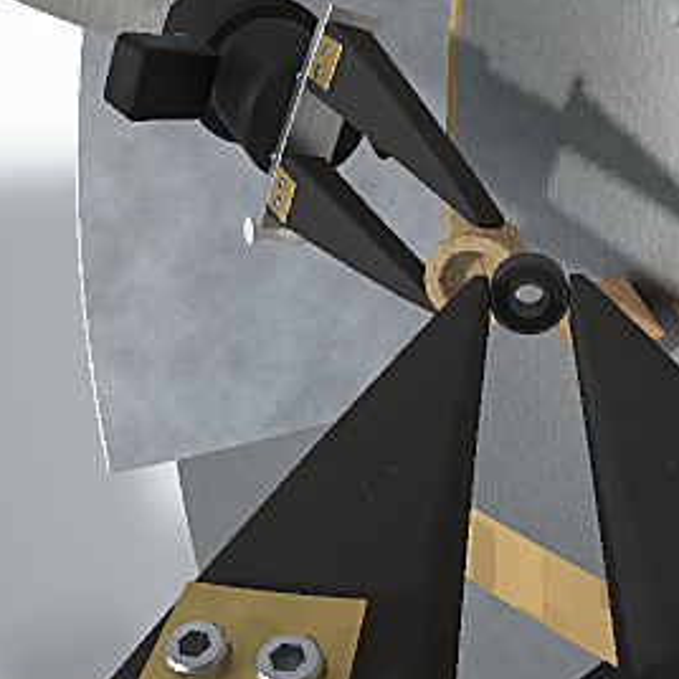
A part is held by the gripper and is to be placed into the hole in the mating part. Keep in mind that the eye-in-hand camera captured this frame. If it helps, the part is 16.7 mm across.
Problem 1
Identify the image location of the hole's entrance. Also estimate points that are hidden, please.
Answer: [472, 282]
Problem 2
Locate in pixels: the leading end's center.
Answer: [528, 288]
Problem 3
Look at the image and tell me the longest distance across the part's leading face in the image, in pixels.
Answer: 78 px
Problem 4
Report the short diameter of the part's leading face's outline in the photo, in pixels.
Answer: 72 px
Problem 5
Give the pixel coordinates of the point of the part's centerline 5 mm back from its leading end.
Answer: [528, 297]
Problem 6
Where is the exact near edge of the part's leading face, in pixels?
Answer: [540, 253]
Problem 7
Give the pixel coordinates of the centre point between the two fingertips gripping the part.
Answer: [528, 296]
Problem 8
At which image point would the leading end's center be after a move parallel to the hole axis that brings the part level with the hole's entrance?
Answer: [536, 246]
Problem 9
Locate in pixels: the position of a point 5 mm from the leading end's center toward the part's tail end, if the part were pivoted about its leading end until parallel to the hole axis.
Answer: [527, 297]
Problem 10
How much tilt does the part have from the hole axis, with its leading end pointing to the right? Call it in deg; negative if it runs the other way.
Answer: -4
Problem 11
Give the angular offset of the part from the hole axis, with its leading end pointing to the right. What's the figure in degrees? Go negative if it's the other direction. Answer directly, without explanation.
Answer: -4
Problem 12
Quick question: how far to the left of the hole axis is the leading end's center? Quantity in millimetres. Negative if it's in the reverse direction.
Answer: -13.1
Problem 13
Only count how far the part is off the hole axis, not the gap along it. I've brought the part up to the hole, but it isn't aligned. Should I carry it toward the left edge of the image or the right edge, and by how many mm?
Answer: The left edge, 13.1 mm
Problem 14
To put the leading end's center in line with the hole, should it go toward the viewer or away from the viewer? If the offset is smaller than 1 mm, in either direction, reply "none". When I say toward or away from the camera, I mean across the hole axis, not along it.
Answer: Away
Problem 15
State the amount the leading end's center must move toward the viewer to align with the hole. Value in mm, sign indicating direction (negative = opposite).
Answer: -14.9
